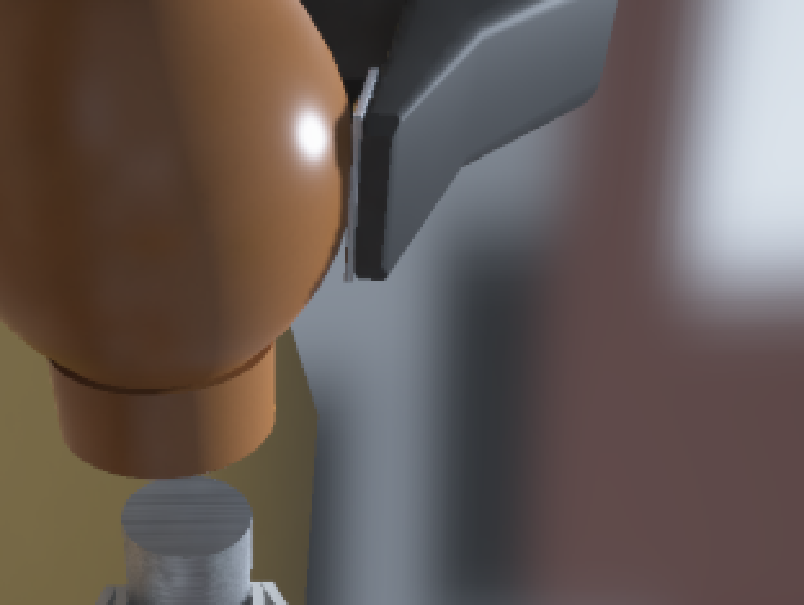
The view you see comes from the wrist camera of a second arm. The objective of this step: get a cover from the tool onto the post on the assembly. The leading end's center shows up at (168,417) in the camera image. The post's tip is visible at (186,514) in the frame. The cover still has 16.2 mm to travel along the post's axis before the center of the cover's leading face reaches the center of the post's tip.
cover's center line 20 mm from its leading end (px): (153,264)
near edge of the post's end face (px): (189,558)
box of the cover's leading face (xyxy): [60, 362, 274, 481]
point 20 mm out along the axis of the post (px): (182,389)
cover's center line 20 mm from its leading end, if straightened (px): (160,265)
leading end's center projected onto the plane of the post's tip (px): (172,516)

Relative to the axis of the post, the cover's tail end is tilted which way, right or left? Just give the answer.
left

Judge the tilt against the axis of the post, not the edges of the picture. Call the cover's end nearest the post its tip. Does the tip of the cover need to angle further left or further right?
Further left

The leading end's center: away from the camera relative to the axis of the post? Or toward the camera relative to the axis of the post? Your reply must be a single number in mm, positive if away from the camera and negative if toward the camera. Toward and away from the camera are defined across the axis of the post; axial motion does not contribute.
0

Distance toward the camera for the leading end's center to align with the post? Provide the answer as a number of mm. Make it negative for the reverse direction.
0
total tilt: 2°
